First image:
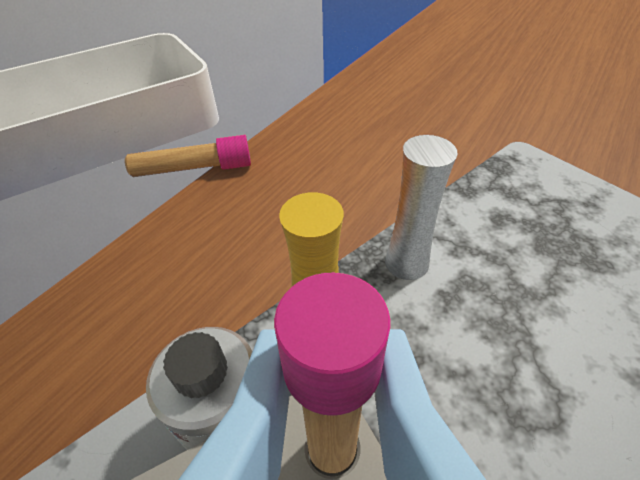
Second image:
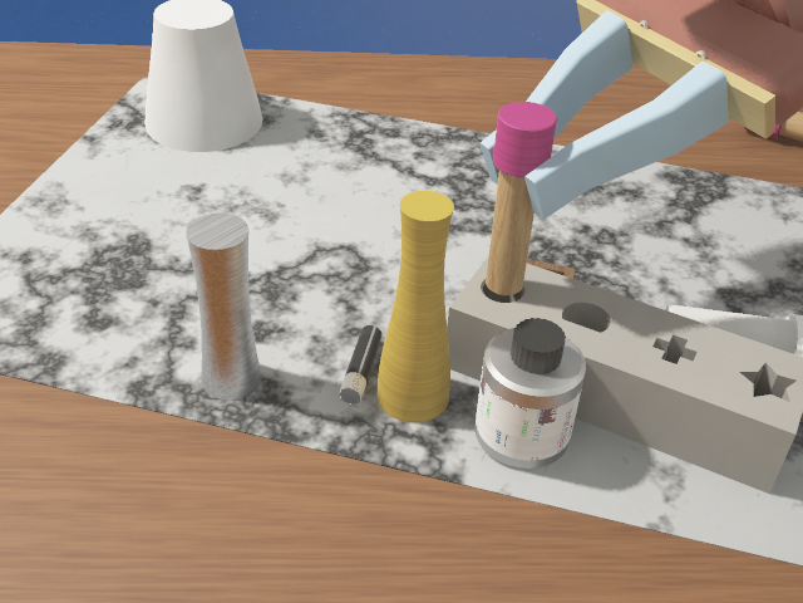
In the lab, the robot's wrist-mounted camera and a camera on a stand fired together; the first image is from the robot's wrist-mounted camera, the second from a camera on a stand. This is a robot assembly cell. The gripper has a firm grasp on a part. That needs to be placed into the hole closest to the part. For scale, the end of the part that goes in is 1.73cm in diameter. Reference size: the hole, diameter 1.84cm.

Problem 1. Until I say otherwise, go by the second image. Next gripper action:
It's lined up and straight, so slide it straight in.
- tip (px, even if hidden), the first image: [332, 448]
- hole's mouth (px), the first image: [332, 447]
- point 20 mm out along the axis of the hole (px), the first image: [332, 429]
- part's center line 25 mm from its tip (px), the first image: [332, 424]
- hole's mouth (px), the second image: [502, 288]
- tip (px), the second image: [503, 286]
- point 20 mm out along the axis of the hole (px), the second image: [507, 254]
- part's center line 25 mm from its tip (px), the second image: [509, 243]
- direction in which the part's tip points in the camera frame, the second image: [-0.04, 0.77, 0.64]
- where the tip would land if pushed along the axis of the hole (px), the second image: [503, 288]
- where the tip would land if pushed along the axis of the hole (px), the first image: [332, 448]
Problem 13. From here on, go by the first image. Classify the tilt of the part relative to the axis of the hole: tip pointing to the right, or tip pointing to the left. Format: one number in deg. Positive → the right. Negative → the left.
0
